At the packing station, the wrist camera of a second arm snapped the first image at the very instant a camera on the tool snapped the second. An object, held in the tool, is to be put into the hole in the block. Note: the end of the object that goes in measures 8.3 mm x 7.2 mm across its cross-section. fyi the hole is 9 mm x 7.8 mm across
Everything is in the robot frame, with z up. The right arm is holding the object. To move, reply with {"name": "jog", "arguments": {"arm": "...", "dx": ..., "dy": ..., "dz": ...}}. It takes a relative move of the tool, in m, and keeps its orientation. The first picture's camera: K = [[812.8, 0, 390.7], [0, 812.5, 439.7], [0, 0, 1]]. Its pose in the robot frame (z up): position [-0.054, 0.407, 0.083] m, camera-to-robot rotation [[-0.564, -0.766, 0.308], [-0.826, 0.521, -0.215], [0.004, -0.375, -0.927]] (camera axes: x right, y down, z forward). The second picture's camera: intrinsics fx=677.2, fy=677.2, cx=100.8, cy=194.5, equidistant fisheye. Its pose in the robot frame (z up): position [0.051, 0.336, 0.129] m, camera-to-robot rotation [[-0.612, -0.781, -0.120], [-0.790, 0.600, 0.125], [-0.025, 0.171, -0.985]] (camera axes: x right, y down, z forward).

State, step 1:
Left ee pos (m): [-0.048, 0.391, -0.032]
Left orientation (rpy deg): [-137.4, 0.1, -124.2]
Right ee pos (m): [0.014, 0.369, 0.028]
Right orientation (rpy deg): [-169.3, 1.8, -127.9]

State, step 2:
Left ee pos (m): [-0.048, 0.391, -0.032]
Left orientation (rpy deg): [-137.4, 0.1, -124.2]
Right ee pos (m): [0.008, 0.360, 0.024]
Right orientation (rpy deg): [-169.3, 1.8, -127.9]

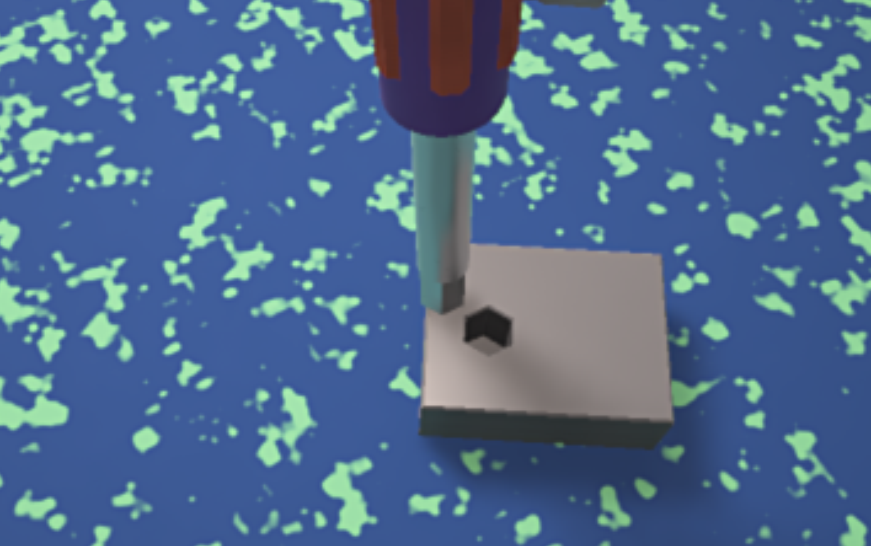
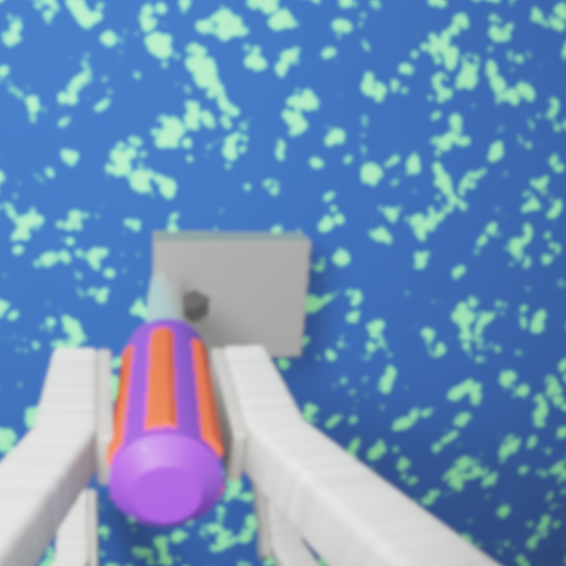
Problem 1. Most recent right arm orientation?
[-169.3, 1.8, -127.9]
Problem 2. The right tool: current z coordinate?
0.024 m
